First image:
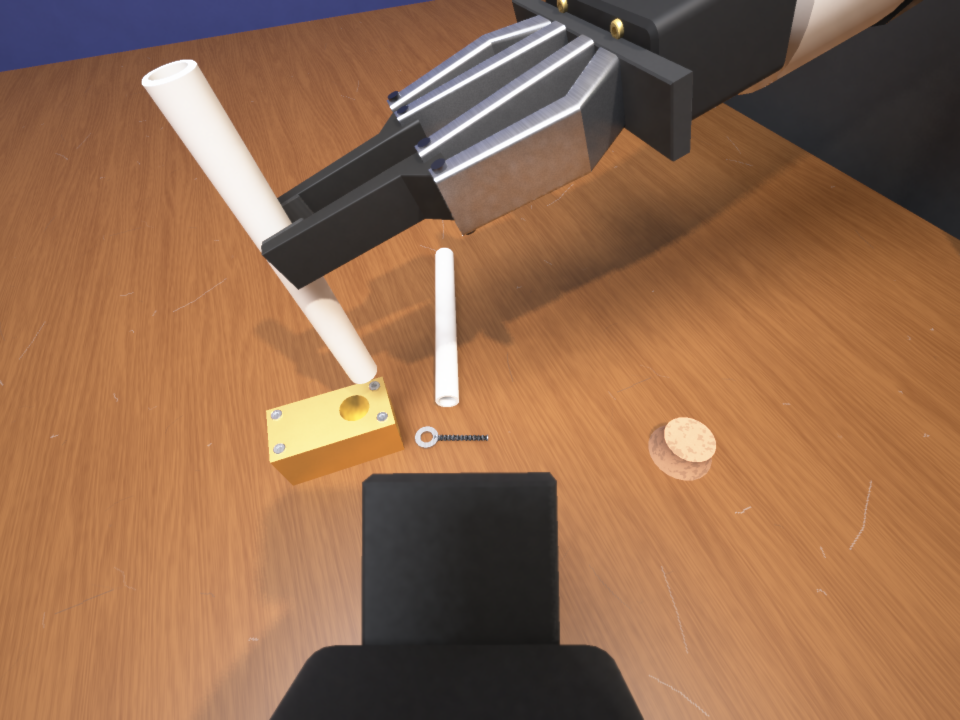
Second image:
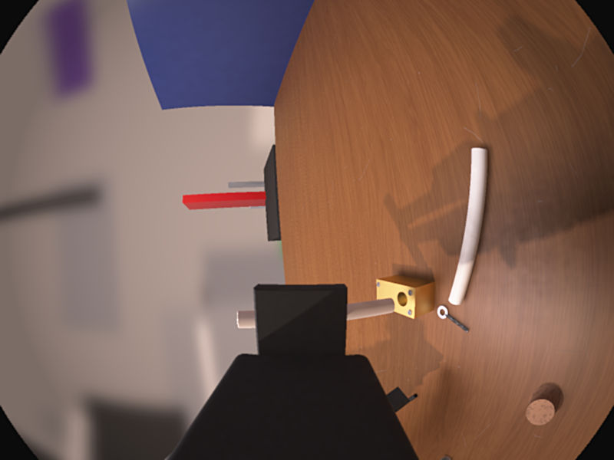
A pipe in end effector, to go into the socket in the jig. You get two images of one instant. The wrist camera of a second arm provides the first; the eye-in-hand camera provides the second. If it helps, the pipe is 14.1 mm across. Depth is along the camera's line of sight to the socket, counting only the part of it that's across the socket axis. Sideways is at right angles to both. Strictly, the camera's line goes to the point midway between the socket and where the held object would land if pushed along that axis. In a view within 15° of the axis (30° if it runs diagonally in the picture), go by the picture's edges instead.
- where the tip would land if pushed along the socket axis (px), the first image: (374, 398)
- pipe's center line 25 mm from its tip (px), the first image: (343, 340)
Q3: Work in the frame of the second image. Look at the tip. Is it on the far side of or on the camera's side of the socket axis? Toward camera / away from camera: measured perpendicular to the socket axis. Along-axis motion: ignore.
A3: camera's side
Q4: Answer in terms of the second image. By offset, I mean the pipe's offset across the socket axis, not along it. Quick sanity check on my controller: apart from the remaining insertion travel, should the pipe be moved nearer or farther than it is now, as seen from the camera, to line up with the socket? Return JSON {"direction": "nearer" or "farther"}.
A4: {"direction": "farther"}
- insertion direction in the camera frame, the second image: [0.95, -0.06, 0.32]
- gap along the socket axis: 24.7 mm
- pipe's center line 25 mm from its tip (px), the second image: (367, 309)
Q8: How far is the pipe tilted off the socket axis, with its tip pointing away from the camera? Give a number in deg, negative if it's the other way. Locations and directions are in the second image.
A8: -6
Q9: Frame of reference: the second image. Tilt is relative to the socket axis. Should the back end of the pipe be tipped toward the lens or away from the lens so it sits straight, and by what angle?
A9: Toward the lens, 6°
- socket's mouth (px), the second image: (402, 299)
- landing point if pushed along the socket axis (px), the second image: (409, 299)
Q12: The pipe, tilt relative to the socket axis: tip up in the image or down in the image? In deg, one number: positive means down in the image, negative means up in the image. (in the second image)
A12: 6
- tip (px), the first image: (363, 372)
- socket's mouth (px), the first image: (354, 407)
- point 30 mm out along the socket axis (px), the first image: (338, 376)
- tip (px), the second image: (390, 305)
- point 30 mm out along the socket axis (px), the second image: (379, 305)
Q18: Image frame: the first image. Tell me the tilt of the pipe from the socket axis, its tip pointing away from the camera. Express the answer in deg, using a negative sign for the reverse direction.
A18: -4
